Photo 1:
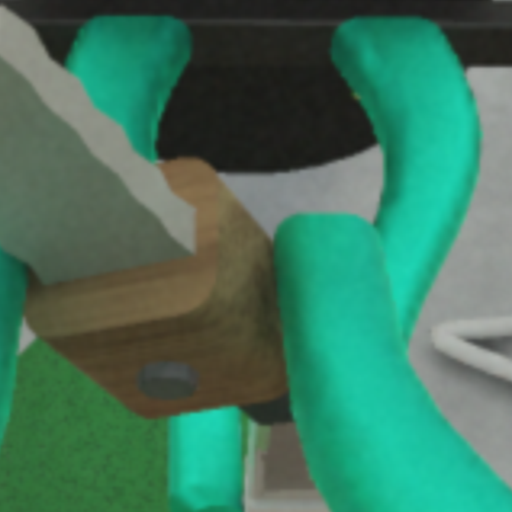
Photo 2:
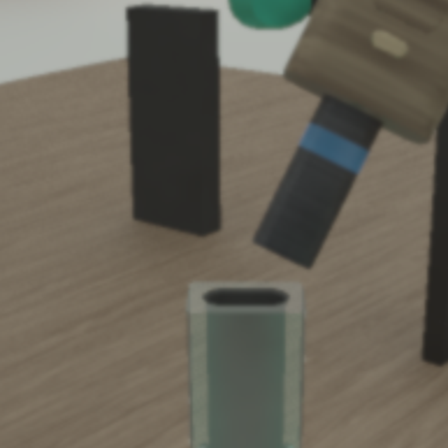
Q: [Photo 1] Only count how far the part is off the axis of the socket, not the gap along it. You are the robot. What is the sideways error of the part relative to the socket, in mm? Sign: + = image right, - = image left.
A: -2.3 mm

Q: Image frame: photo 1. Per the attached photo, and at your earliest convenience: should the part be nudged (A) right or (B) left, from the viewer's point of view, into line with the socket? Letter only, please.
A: A

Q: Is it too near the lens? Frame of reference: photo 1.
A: Yes

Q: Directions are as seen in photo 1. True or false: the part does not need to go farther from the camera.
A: False

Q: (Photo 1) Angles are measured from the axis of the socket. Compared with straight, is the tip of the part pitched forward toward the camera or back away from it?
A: The tip is pitched back away from the camera.

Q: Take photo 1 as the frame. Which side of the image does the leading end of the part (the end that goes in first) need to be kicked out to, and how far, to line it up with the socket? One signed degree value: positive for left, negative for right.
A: 23°

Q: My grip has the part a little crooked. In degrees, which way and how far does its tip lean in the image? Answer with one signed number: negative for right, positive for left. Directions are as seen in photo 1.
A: -23°
